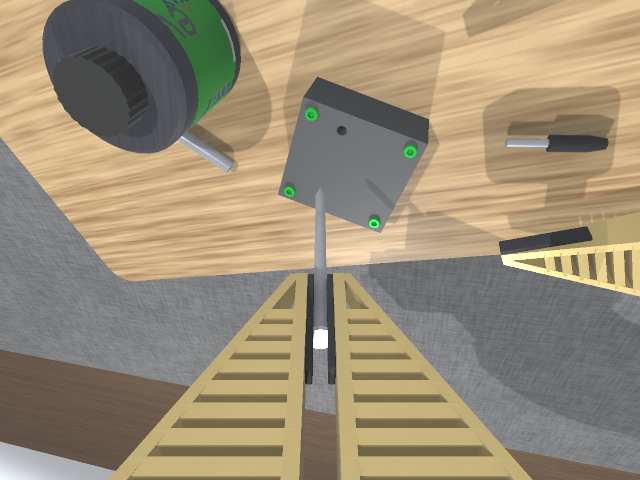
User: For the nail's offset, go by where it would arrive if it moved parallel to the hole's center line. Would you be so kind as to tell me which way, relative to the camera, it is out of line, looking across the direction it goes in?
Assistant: Away from the camera
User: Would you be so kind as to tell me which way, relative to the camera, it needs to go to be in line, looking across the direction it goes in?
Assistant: Toward the camera
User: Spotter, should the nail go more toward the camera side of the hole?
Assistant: Yes
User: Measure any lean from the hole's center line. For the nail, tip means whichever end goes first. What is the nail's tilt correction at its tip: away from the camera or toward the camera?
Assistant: The tip needs 5° toward the camera.
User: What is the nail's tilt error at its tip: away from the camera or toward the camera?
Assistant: The tip is off by 5° away from the camera.
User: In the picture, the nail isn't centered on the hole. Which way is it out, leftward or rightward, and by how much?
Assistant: Rightward, 0.9 mm
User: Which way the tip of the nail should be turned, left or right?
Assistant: It should be turned to the right.
